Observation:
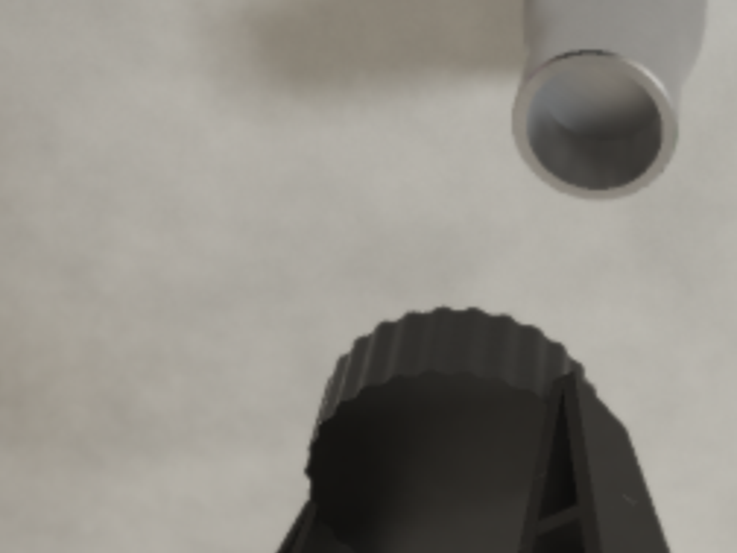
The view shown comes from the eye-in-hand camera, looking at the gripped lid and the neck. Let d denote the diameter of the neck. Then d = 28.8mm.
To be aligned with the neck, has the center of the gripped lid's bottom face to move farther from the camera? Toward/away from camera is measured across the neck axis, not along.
no
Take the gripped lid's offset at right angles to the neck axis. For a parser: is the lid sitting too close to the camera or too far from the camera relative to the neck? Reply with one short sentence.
It is too far from the camera.
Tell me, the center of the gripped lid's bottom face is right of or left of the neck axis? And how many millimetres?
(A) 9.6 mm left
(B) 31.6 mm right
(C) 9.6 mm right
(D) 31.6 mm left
A
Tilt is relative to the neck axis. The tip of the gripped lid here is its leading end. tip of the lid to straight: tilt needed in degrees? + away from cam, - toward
-3°
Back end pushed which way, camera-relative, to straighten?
Away from the camera.
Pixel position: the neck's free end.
(594, 130)
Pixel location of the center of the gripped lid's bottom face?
(464, 420)
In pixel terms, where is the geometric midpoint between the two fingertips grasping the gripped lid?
(462, 465)
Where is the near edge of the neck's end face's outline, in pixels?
(611, 57)
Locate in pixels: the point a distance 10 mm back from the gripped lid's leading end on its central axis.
(456, 472)
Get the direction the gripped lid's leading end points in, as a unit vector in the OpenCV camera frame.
[-0.02, -0.64, 0.77]
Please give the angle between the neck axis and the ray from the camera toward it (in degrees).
29°
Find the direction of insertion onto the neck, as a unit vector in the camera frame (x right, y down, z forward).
[0.06, -0.67, 0.74]
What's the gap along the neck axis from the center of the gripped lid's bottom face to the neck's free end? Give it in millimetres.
72.4 mm
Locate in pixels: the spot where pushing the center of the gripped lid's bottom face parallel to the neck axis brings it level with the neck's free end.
(534, 141)
